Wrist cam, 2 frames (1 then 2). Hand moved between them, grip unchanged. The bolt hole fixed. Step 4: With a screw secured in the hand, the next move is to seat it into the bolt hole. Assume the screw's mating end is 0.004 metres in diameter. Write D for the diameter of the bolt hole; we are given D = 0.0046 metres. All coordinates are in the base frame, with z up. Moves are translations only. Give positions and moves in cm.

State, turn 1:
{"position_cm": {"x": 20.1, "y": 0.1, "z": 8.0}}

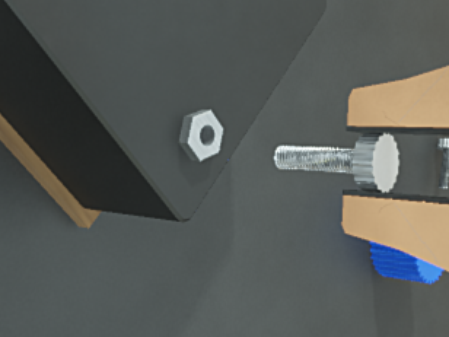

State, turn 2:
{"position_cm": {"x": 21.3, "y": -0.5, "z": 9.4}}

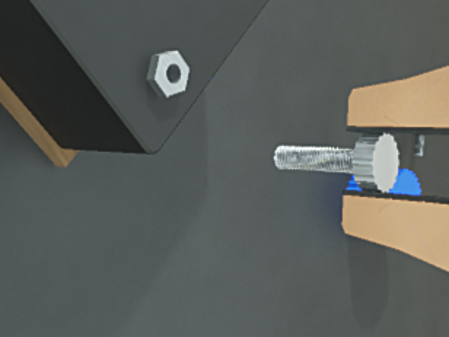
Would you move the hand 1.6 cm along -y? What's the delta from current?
{"x": 0.0, "y": -1.6, "z": 0.0}
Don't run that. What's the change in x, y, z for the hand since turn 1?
{"x": 1.2, "y": -0.6, "z": 1.4}
